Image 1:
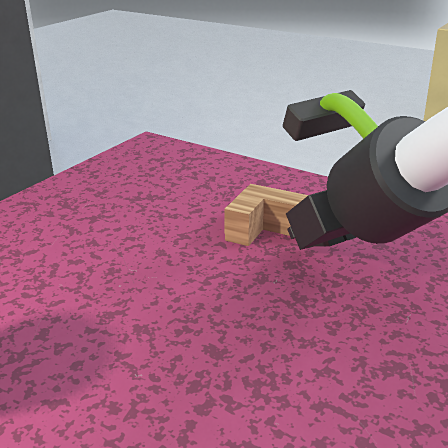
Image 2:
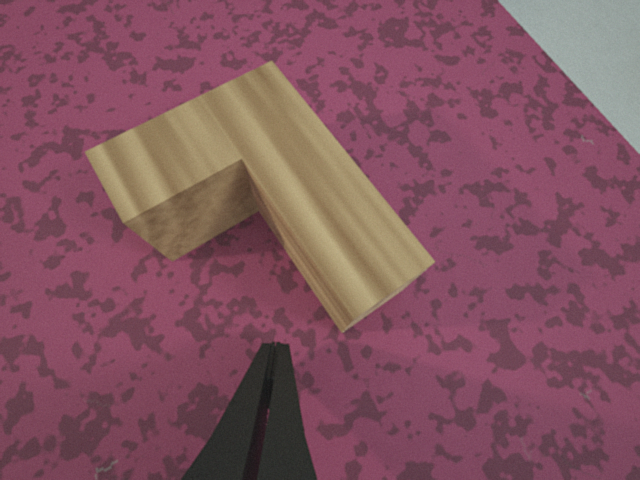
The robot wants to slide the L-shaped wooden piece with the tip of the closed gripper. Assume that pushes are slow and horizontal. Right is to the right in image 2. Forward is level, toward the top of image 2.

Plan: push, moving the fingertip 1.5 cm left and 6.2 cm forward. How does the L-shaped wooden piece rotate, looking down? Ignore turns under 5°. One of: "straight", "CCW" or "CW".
CW
